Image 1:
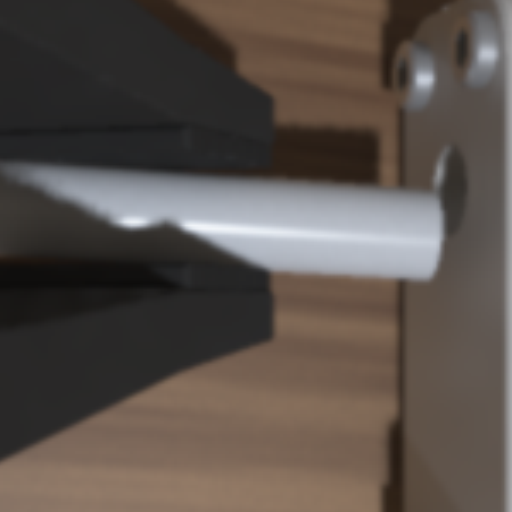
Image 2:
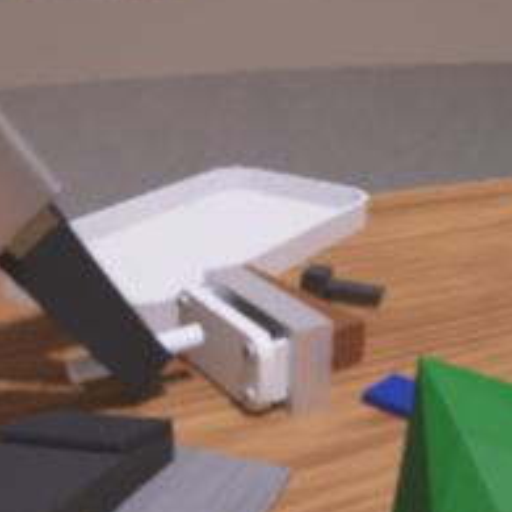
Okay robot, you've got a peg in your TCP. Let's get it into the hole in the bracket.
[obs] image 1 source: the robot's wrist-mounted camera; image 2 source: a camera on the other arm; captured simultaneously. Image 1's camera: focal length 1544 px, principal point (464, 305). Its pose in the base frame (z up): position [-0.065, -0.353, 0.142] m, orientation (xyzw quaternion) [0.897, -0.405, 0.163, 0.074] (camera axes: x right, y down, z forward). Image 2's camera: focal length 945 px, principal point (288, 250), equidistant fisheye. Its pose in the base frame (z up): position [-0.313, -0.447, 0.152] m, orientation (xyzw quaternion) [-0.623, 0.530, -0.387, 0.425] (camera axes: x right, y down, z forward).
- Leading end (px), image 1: (429, 234)
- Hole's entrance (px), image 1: (450, 190)
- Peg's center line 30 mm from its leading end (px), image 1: (70, 211)
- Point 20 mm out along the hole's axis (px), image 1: (224, 183)
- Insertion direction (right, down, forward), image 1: [0.94, 0.00, 0.35]
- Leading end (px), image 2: (198, 335)
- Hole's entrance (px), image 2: (199, 334)
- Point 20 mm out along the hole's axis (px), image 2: (147, 347)
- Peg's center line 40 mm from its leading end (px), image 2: (87, 367)
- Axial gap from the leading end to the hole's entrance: 3 mm
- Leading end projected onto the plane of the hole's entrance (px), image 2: (205, 334)
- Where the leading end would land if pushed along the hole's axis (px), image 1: (457, 235)
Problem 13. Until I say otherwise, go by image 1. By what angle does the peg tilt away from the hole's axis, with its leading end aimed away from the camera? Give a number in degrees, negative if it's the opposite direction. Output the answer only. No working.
-5
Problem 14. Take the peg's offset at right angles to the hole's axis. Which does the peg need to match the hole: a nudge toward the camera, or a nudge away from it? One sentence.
It needs a nudge away from the camera.
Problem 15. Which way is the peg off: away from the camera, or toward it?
toward
